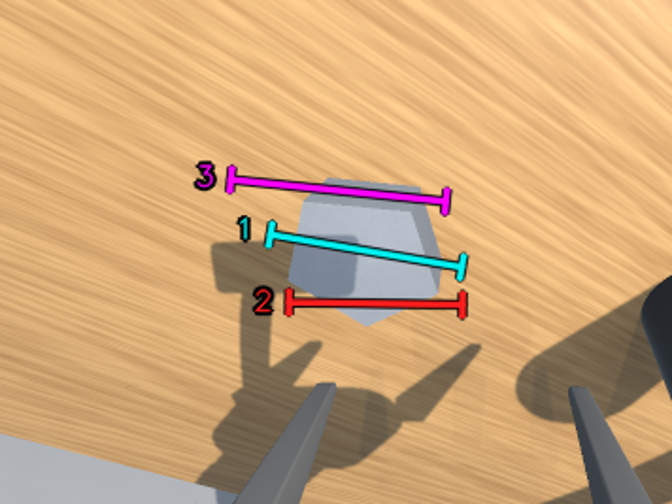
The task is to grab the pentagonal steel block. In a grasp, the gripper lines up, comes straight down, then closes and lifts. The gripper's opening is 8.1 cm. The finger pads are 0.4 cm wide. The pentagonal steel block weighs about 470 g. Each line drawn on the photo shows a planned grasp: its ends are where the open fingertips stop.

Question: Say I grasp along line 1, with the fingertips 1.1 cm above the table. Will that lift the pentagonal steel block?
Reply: Yes.
